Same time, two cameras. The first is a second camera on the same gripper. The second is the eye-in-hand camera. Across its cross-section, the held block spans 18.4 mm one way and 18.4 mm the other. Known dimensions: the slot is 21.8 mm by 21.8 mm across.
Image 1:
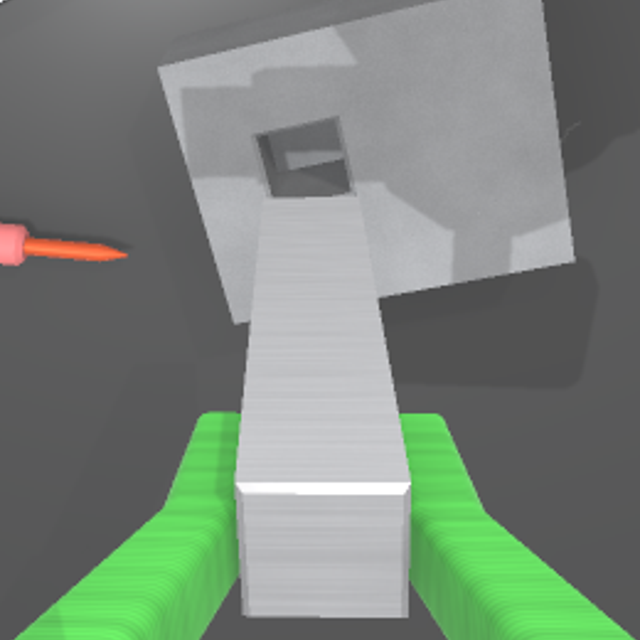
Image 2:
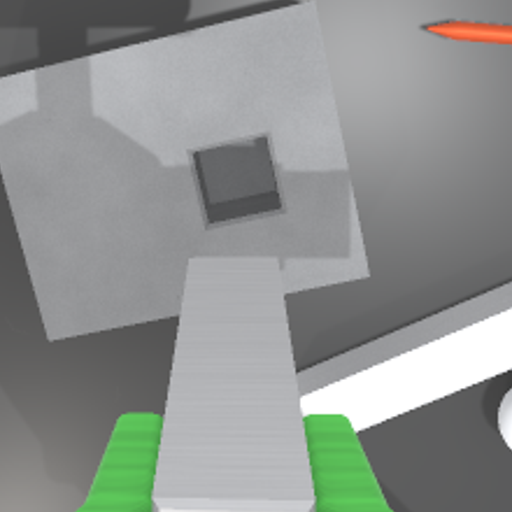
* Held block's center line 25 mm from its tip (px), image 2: (234, 348)
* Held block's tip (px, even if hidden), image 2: (233, 296)
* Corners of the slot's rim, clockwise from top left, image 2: (191, 153), (266, 136), (282, 209), (208, 225)
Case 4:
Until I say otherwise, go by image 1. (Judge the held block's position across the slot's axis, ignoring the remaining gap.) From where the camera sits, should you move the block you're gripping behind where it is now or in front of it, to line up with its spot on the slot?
Behind
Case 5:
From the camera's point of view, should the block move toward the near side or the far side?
Toward the far side.
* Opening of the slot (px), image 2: (237, 181)
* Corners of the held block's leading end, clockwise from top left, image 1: (267, 200), (354, 198), (354, 276), (270, 278)
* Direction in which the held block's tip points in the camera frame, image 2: [0.09, -0.26, 0.96]
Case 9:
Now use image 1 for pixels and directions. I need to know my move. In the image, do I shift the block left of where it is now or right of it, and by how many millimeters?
Left of it, 1.6 mm
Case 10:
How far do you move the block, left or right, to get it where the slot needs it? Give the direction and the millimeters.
1.6 mm left
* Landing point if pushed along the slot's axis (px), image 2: (231, 221)
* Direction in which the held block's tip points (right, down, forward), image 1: [0.07, -0.35, 0.93]
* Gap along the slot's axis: 6.74 cm
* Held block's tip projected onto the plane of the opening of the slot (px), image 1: (309, 125)
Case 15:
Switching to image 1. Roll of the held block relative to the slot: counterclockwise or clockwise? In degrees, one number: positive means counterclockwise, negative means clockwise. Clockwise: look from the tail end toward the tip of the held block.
-11
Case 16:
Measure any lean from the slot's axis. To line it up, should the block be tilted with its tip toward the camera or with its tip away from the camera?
Tilt it 3° with its tip toward the camera.
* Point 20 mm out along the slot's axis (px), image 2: (238, 195)
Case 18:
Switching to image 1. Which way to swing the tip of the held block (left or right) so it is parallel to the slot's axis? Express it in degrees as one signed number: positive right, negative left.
0
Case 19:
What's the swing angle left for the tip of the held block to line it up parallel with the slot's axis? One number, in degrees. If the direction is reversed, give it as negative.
0
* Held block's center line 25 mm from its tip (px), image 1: (313, 298)
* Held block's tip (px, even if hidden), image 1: (311, 239)
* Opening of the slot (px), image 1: (304, 166)
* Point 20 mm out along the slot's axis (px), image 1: (304, 196)
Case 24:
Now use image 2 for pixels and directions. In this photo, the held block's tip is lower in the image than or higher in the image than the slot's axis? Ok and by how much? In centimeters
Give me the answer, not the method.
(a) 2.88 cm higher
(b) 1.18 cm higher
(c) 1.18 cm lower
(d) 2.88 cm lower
c
